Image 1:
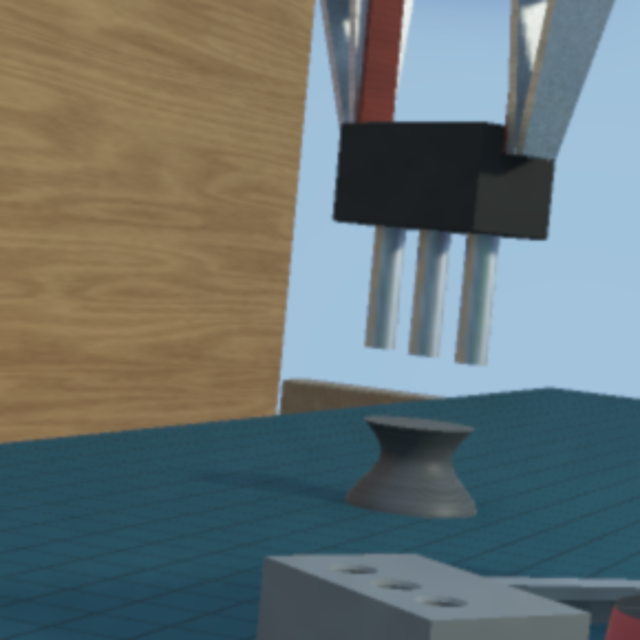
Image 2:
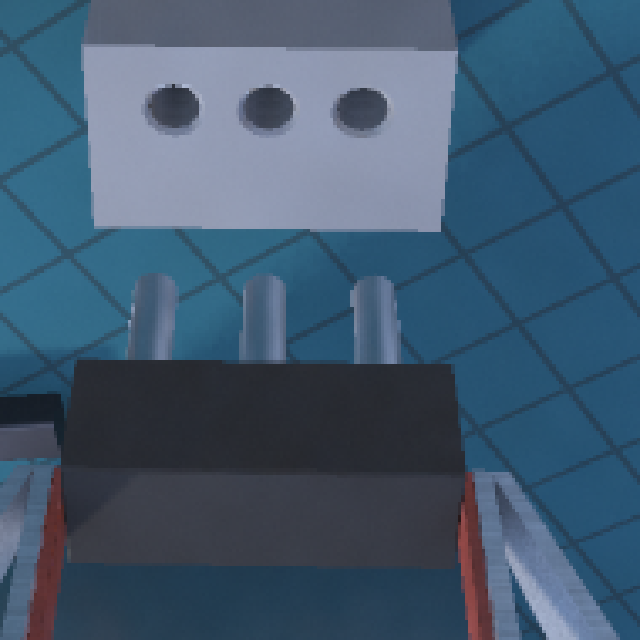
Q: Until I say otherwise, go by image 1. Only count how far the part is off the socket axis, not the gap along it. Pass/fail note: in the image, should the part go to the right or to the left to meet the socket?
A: To the left
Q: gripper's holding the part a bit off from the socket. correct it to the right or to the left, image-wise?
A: to the left
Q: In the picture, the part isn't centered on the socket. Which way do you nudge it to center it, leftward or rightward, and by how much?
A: Leftward, 1 mm
